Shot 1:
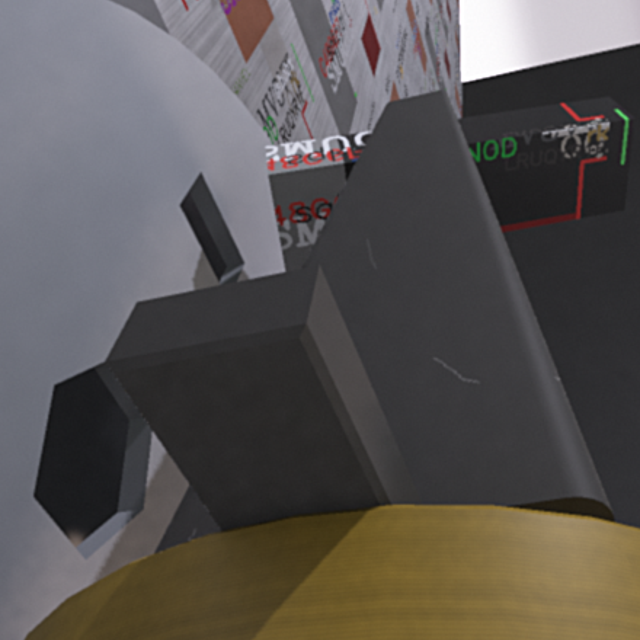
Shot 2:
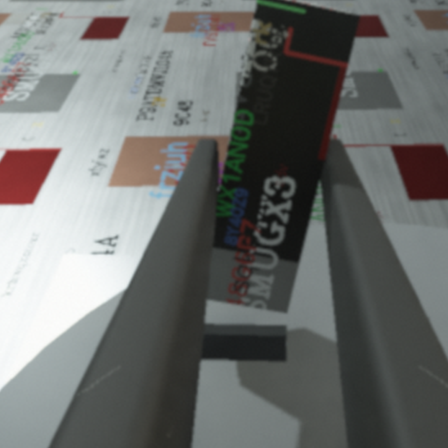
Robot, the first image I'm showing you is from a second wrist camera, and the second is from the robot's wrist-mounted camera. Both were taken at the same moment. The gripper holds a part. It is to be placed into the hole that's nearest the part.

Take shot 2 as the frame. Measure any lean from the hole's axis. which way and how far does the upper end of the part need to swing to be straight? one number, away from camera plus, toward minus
-15°
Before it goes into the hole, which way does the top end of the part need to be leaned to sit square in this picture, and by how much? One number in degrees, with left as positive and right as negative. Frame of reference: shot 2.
13°
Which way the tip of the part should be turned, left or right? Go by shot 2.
It should be turned to the right.
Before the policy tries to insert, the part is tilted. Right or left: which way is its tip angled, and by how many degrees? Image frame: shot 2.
Left, 13 degrees
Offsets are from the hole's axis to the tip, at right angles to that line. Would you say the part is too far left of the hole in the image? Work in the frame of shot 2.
No
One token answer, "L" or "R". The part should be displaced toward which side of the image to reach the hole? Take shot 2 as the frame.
L
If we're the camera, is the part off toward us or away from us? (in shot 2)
away from us
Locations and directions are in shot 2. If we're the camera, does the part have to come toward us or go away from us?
toward us
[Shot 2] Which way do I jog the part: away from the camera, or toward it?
toward
